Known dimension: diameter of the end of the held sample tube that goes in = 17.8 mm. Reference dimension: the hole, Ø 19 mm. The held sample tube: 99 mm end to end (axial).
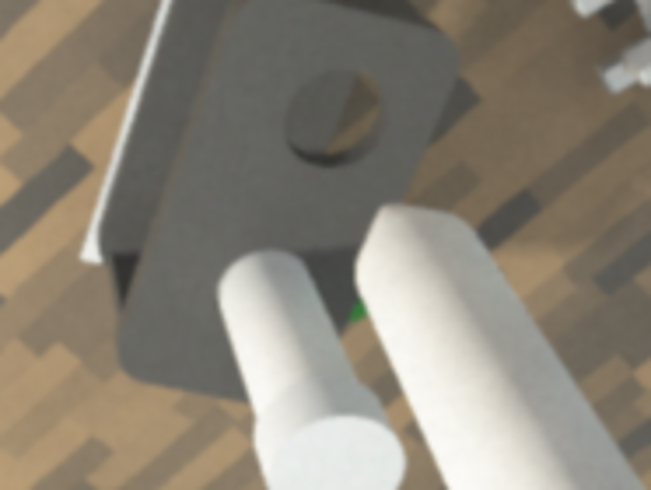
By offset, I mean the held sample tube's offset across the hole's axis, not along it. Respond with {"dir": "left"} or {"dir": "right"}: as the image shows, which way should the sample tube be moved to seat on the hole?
{"dir": "right"}
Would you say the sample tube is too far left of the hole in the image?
Yes
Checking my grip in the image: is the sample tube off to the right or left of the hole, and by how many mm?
Left, 1 mm
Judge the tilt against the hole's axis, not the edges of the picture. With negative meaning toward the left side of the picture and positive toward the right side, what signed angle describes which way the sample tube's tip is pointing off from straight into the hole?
+2°
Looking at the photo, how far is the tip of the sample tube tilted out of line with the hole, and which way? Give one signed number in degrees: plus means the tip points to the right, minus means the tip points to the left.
2°
